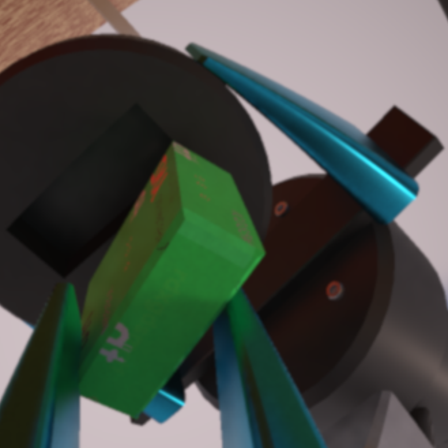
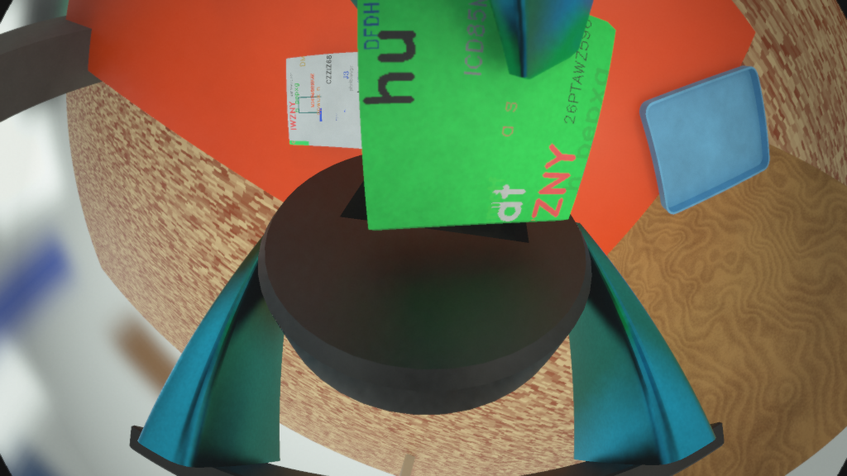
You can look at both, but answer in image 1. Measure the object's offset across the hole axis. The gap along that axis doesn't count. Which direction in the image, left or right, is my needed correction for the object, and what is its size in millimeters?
Left, 12.4 mm

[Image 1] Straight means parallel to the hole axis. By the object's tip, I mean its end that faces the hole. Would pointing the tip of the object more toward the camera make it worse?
No

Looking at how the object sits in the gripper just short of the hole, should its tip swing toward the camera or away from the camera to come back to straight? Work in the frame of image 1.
Its tip should swing 2° toward the camera.

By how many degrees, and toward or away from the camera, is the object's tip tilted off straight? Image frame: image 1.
2 degrees, away from the camera.

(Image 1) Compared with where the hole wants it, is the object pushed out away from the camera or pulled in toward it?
Pushed out

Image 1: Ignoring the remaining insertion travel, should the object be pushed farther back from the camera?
No.

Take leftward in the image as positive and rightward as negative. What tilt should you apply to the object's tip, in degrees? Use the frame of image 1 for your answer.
2°

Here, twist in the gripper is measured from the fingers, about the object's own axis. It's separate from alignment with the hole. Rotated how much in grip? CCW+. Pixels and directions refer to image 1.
-31°

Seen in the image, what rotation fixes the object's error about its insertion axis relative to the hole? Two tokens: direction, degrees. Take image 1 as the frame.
clockwise 18
